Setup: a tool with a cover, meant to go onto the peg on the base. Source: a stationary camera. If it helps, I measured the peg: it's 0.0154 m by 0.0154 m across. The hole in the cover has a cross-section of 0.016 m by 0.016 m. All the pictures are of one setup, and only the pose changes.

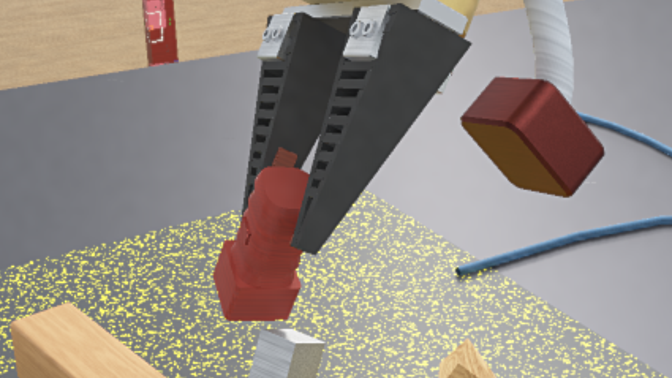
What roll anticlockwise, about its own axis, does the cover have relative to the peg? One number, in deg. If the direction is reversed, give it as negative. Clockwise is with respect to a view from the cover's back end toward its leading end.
-25
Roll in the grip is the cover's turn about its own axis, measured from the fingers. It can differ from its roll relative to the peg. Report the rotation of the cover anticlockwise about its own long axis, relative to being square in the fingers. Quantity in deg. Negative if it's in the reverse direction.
-5
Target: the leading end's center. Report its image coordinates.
(250, 296)
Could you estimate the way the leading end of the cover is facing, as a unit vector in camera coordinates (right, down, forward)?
[-0.35, 0.75, 0.56]

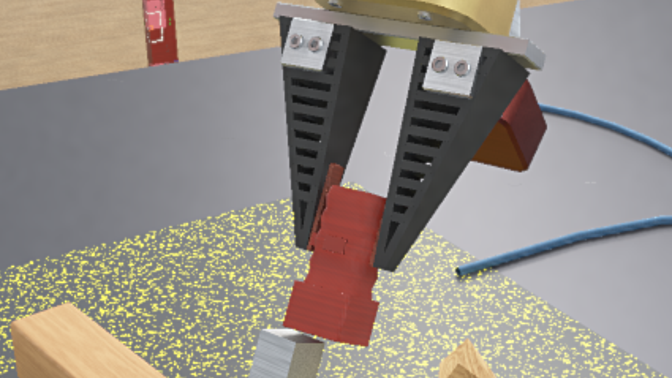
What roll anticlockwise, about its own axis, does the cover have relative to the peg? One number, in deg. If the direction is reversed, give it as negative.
7
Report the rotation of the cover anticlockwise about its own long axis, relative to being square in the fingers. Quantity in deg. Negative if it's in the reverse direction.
0
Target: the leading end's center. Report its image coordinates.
(325, 336)
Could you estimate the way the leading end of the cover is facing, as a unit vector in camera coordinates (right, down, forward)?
[-0.25, 0.96, -0.11]

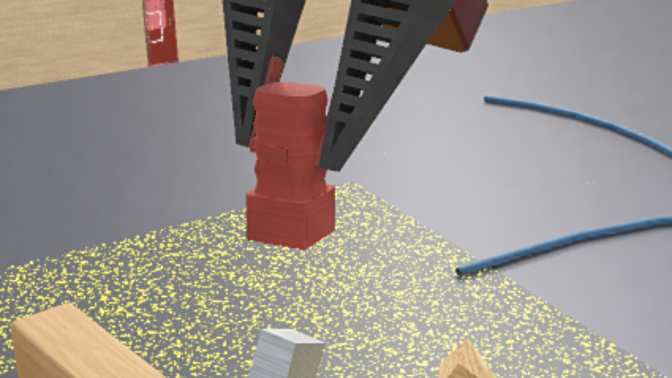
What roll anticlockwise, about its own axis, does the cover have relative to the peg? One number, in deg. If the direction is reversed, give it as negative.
14
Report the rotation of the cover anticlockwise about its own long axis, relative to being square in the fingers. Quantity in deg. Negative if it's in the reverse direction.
1
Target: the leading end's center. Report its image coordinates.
(291, 234)
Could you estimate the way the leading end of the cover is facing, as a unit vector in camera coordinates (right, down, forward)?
[-0.03, 0.96, 0.28]

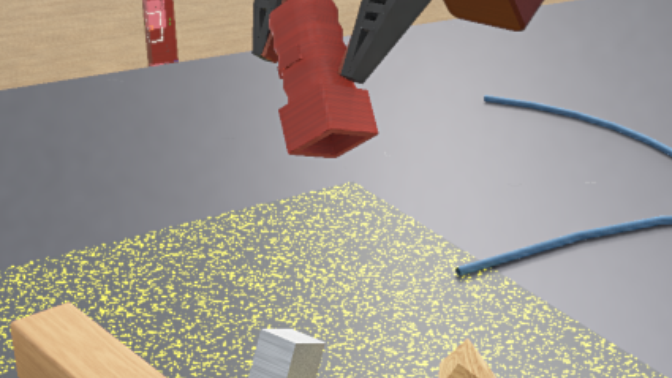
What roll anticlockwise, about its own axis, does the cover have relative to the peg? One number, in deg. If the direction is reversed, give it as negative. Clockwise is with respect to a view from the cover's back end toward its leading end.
-9
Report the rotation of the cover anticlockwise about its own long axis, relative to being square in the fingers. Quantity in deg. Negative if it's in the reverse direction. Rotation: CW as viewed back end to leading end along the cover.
-9
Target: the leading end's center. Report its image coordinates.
(333, 144)
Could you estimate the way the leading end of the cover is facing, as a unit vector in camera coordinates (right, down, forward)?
[0.24, 0.93, -0.28]

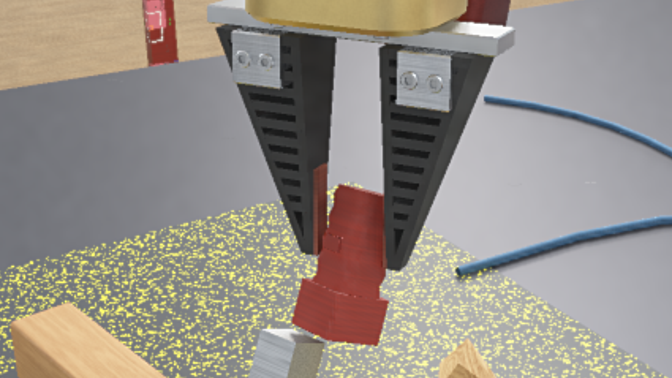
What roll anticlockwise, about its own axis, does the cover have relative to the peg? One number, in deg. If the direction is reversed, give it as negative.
-16
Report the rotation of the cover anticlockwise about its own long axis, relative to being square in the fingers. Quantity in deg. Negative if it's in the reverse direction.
-30
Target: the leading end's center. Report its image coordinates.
(334, 334)
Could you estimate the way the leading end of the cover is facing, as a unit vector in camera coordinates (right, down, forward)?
[-0.25, 0.97, 0.01]

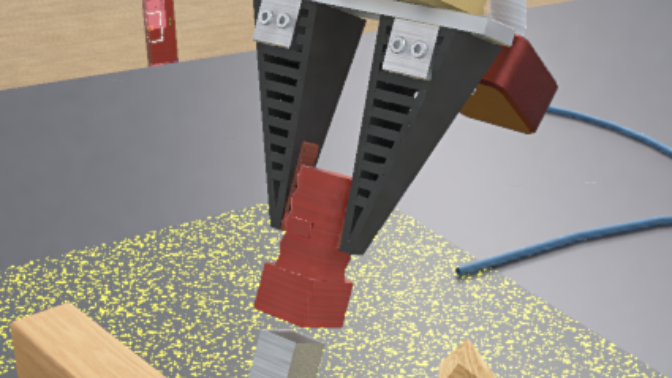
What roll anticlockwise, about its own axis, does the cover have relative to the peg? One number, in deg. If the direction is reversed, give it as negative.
0
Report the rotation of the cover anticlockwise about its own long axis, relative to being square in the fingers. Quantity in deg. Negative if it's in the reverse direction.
0
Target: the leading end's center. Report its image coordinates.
(297, 318)
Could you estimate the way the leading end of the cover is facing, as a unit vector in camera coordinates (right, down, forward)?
[-0.25, 0.97, 0.03]
